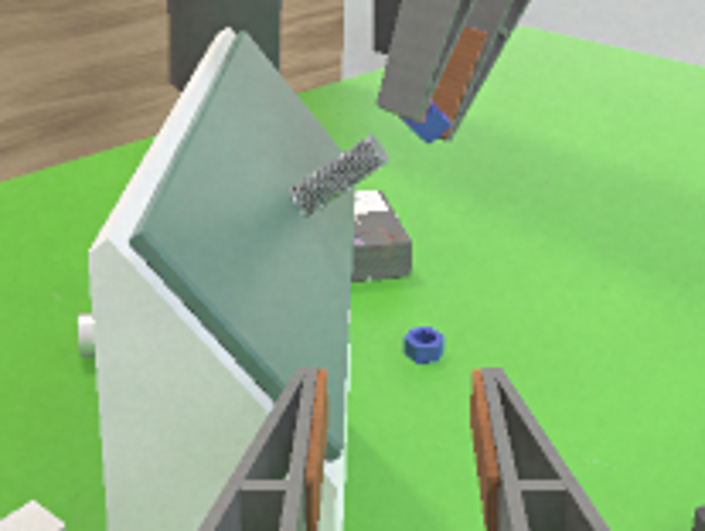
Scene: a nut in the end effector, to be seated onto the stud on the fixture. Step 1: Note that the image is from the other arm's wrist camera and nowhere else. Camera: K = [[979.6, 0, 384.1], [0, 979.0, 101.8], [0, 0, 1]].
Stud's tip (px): (379, 148)
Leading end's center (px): (407, 122)
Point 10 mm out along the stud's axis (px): (415, 123)
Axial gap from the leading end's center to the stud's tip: 8.2 mm
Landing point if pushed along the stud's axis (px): (377, 142)
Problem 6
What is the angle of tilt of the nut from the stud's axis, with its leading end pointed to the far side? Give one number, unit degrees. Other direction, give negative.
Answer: -5
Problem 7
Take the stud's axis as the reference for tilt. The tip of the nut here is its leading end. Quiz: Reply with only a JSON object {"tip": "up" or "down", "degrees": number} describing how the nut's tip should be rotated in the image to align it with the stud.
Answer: {"tip": "up", "degrees": 9}
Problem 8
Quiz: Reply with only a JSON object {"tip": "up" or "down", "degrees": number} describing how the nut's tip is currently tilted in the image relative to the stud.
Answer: {"tip": "down", "degrees": 9}
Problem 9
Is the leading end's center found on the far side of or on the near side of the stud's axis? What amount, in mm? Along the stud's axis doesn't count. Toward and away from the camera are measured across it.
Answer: Can't tell exactly from this view: somewhere between 9.0 mm to the near side and 6.0 mm to the far side. A closer look or another angle would help.
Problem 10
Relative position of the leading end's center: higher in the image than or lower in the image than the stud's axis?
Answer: Higher
